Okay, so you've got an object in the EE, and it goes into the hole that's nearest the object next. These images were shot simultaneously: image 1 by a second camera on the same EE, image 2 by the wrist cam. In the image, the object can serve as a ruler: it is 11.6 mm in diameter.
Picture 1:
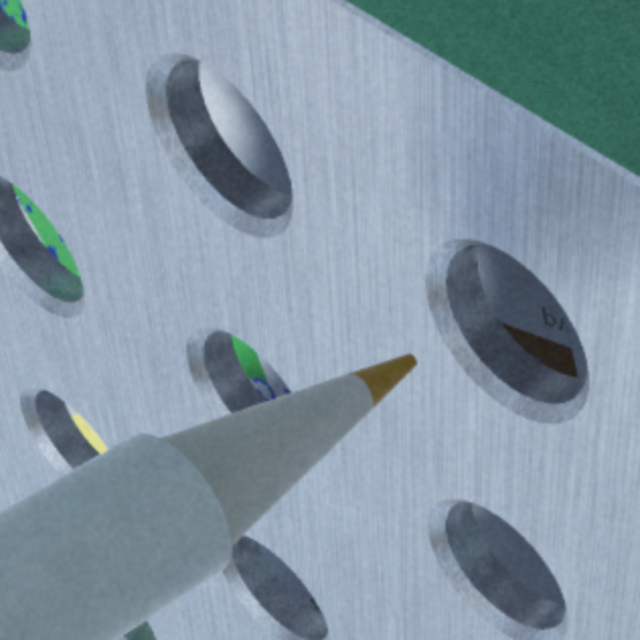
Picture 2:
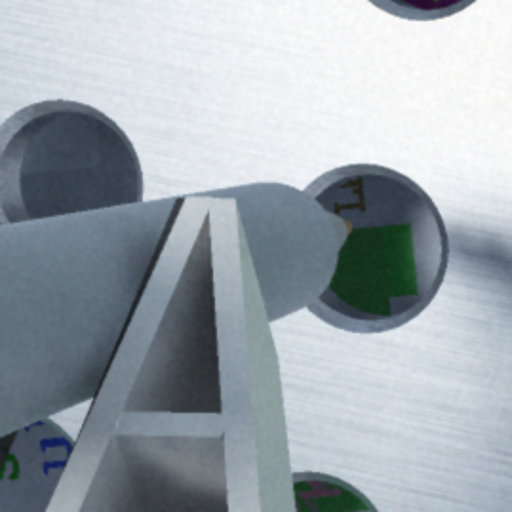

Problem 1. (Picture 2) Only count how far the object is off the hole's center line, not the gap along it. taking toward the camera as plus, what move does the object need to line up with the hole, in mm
-2.0 mm
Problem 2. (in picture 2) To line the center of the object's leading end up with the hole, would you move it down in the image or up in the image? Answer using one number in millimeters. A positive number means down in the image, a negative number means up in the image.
2.5
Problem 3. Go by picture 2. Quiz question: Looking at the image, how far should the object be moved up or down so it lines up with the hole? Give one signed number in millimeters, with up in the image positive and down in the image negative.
-2.5 mm
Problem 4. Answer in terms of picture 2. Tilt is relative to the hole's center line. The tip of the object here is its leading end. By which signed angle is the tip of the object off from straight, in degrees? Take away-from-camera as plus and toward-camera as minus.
+7.8°
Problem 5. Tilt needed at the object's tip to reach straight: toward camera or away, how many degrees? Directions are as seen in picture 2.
Toward, 7.8°
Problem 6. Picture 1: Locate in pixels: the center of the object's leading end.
[411, 359]
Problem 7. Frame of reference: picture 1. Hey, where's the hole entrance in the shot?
[506, 333]
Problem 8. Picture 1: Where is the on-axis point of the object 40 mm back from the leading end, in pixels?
[7, 608]
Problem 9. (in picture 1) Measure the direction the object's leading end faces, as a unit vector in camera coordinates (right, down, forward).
[0.61, -0.51, 0.60]
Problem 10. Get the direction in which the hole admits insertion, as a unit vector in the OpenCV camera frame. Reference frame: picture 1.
[0.61, -0.61, 0.51]
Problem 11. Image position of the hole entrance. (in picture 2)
[364, 248]
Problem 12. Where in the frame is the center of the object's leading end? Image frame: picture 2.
[346, 226]
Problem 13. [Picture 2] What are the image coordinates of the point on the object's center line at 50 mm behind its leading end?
[159, 281]
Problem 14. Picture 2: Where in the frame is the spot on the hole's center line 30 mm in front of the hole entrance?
[227, 280]
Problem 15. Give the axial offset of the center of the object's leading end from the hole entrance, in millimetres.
8.0 mm
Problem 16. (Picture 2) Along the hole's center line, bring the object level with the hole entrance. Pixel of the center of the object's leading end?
[377, 220]
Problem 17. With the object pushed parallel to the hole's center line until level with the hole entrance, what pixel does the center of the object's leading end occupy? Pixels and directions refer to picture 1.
[477, 307]
